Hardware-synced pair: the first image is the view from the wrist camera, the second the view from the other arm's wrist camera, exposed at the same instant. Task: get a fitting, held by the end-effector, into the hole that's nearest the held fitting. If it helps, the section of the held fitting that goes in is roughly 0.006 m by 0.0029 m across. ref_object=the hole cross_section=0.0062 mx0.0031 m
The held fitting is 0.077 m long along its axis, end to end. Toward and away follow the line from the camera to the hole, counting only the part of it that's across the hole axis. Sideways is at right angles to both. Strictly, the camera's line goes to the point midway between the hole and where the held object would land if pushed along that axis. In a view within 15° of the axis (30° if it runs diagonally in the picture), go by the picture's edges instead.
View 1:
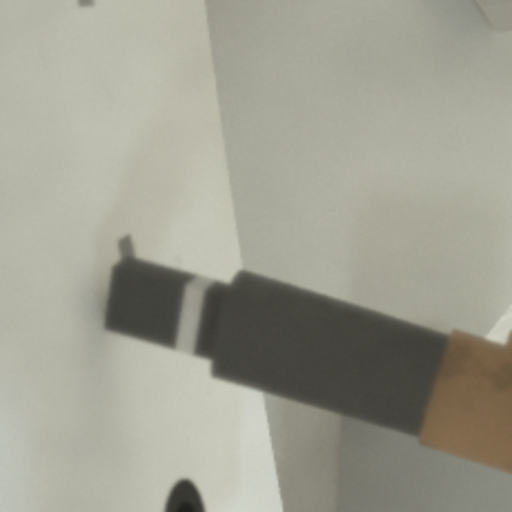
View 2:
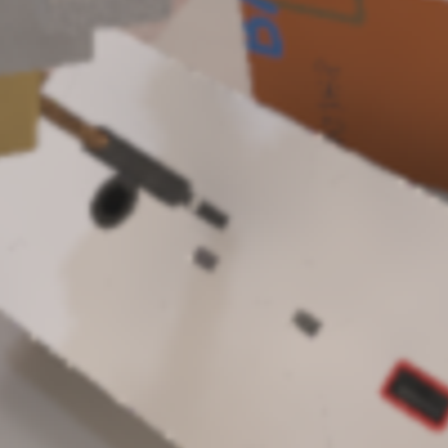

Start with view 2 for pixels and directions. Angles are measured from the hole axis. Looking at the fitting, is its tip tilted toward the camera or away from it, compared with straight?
toward
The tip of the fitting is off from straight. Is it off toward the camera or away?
toward
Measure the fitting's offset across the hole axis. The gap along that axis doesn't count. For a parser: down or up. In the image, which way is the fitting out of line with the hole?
up
